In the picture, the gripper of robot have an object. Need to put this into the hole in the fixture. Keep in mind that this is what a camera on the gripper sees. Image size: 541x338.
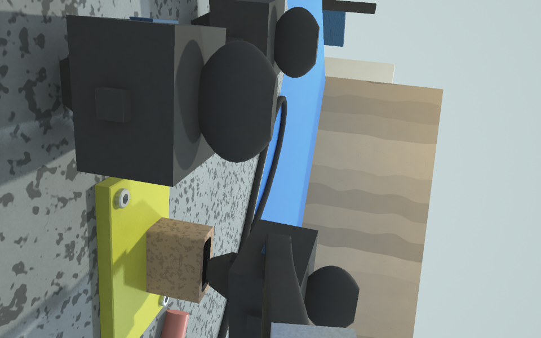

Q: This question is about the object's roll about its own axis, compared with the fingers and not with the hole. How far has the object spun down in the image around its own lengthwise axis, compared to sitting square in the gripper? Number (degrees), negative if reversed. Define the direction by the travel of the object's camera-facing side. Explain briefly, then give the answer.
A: Across its tip, its midline runs from (209,259) to (210,282)
Square in the fingers, that would run from (210,258) to (209,284)
So it's rolled about 9° down in the image
Final answer: 9
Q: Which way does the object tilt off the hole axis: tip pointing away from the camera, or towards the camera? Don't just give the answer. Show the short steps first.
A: If it were straight, the object would be seen about 75° from end-on
It's seen about 72° from end-on
Its back end leans 75 - 72 = 3° towards the camera, so its tip points away from the camera
Final answer: away
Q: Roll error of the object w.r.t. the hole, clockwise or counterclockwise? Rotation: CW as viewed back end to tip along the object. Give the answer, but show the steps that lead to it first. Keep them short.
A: Across its tip, its midline runs from (209,259) to (210,282)
Matched to the hole, that would run from (210,258) to (209,284)
So it's rolled about 9° counterclockwise
Final answer: counterclockwise
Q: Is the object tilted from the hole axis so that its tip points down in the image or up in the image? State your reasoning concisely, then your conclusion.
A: Tip at (209,271)
50 mm back along its center line: (337,301)
If it were straight, that would be at (338,297)
The difference has a component of 3.9 px down in the image
At about 2.84 px/mm, that's 3.9 / 2.84 = 1.4 mm
Its back end leans asin(1.4 / 50) = 2° that way, so its tip points up in the image
Final answer: up
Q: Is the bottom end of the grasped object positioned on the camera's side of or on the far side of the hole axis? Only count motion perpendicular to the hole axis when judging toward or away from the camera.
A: camera's side
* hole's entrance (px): (206,264)
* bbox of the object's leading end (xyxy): [207, 257, 211, 285]
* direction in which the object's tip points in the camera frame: [-0.96, -0.16, 0.23]
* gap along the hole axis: 2.8 mm
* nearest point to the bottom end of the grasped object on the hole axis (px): (212,265)
